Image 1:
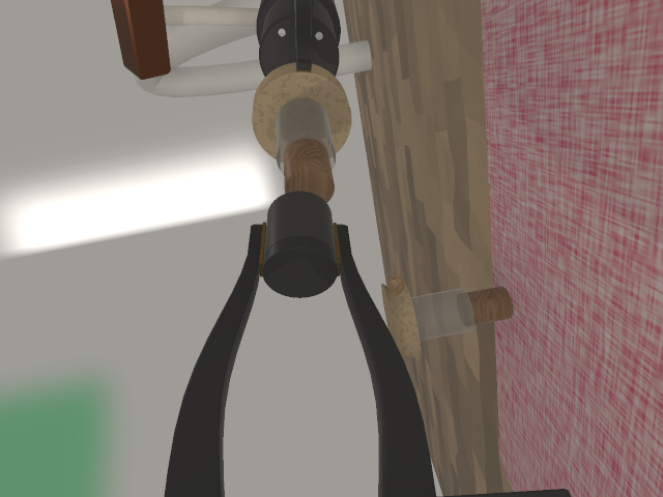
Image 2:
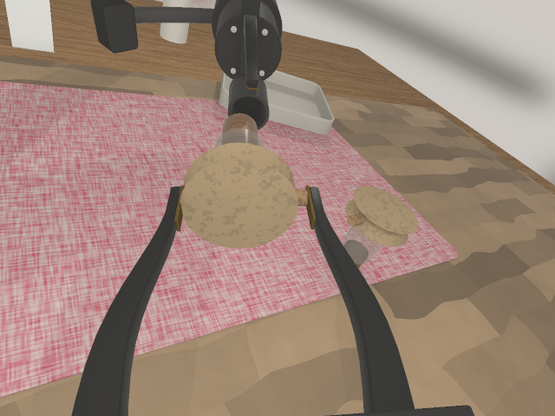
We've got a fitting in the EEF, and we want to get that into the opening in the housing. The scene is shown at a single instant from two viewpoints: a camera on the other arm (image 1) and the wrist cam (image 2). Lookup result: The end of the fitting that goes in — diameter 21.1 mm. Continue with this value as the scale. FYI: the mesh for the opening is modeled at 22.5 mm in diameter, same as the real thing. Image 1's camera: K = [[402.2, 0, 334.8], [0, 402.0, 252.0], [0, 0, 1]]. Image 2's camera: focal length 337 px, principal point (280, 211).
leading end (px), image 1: (309, 190)
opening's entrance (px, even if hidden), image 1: (299, 217)
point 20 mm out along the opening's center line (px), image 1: (299, 189)
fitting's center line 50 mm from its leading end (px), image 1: (303, 133)
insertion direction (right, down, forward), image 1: [0.07, 0.69, -0.72]
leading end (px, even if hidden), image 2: (240, 128)
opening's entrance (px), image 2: (248, 113)
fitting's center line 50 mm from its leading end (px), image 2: (240, 176)
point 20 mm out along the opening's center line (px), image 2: (249, 130)
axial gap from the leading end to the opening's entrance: 11 mm
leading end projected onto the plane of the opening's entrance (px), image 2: (240, 119)
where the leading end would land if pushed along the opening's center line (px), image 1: (310, 207)

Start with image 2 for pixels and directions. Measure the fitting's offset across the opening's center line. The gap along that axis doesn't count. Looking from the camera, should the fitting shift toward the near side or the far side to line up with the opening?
Near side

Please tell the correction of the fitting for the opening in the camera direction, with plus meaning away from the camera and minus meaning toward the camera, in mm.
-4 mm

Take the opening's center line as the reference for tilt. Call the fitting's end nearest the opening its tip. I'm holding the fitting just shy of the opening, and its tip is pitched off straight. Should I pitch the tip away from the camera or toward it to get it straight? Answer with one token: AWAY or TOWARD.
TOWARD

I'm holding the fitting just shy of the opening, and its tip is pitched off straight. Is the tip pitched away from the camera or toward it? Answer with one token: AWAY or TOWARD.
AWAY

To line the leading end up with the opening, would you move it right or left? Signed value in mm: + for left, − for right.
-6

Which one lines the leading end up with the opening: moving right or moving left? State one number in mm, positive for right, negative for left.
6
